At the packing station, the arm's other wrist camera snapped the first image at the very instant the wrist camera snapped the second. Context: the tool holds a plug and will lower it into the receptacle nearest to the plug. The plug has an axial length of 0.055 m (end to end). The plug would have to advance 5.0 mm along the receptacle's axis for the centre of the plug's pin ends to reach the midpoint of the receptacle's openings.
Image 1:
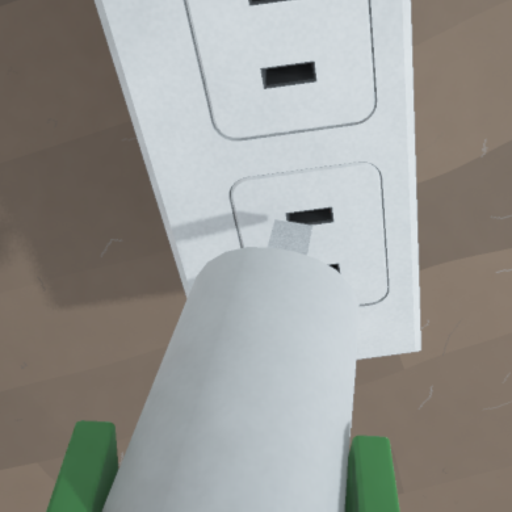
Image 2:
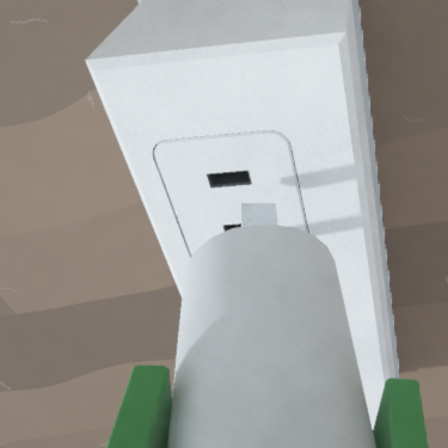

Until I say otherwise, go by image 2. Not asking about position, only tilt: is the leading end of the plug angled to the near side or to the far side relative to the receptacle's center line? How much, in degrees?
Far side, 4 degrees
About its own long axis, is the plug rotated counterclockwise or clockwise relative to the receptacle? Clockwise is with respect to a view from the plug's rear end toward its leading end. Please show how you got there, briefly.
Across its leading end, its midline runs from (240, 232) to (273, 231)
Matched to the receptacle, that would run from (240, 235) to (273, 228)
So it's rolled about 14° clockwise
=> Clockwise
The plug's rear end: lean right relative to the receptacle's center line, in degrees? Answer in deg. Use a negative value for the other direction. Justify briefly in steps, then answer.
Leading end at (257, 232)
30 mm back along its center line: (264, 360)
If it were straight, that would be at (227, 365)
The difference has a component of 34.2 px right
At about 6.78 px/mm, that's 34.2 / 6.78 = 5.0 mm
Its rear end leans asin(5.0 / 30) = 10° that way, so its leading end points left
=> 10
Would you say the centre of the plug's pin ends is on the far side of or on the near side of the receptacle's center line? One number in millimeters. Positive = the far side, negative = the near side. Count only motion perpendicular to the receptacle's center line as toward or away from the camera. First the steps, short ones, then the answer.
Image 2: leading end at (257, 232), receptacle at (236, 205)
Image 1: leading end at (289, 253), receptacle at (314, 246)
Let g be the gap along the axis, d the offset away from image 2's camera, and s the offset to the right in image 2
s ≈ 5.0 mm
In image 2 it looks 3.9 mm out along the axis: 0.64 g + 0.77 d - 0.03 s = 3.9
In image 1 it looks 0.8 mm out along the axis: 0.61 g - 0.73 d - 0.29 s = 0.8
Solving: g = 5.0 mm, d = 1.1 mm
=> 1.1
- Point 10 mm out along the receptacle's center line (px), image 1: (318, 282)
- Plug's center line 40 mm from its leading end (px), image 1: (240, 468)
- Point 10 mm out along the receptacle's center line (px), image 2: (227, 239)
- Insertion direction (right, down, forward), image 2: [0.01, -0.57, 0.82]
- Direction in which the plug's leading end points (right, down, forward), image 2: [-0.17, -0.54, 0.83]
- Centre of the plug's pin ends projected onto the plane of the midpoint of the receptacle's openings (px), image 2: (260, 215)
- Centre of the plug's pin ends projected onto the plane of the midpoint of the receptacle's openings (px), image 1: (288, 236)
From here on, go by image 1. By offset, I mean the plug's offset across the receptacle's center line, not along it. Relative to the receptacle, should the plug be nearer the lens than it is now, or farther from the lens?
Farther
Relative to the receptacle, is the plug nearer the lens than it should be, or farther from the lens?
Nearer
